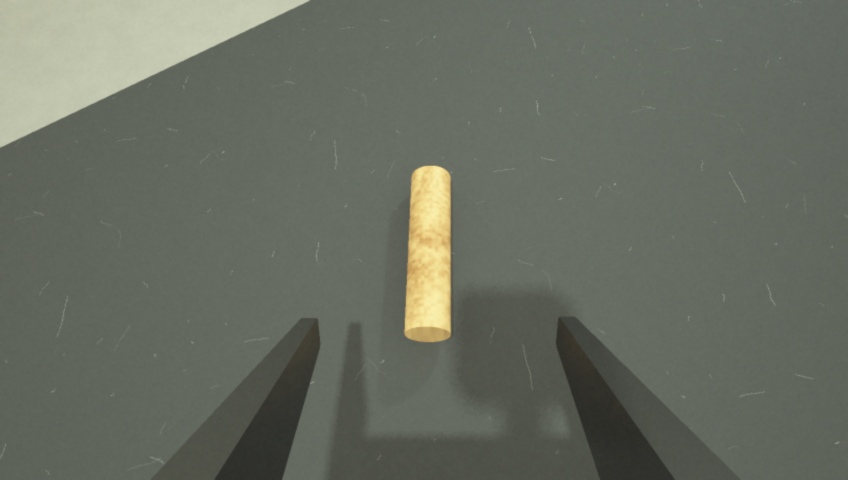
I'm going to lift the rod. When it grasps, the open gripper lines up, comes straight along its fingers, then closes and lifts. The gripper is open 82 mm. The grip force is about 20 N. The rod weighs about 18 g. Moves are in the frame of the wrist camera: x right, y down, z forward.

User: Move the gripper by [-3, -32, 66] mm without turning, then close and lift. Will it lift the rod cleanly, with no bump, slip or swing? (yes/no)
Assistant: no

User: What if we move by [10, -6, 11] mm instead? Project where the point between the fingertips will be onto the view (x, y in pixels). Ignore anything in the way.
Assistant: [462, 308]

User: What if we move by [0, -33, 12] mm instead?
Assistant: [436, 236]

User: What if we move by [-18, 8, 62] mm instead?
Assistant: [394, 324]

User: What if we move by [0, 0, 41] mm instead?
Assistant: [435, 313]

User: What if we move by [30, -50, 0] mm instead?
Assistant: [523, 186]

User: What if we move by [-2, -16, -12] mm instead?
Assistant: [433, 288]

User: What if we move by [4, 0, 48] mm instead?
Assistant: [444, 311]
